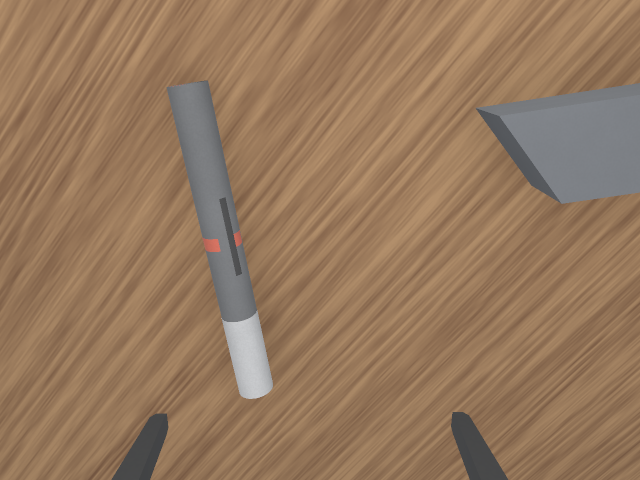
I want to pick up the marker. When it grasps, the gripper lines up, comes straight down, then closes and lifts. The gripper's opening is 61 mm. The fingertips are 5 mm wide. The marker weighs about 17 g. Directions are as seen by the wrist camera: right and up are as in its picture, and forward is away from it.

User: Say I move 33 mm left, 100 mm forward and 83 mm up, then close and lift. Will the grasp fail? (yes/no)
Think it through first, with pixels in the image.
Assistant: Open fingertips: (158, 130) and (309, 131)
Their height above the table: 4 mm
Way in: clear.
The fingers overlap it by 12 mm from their tips.
Width at the pads: 15 mm
Once gripped, the pads press on it head-on.
Weight: about 17 g
Center of mass: (225, 252), 52 mm horizontally from the middle of where it's gripped
The pads can hold that.
Answer: no

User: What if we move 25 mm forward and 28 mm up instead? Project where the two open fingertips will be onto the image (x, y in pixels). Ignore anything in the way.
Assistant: (195, 279) and (428, 279)

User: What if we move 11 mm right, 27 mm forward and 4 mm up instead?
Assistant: (237, 369) and (465, 368)
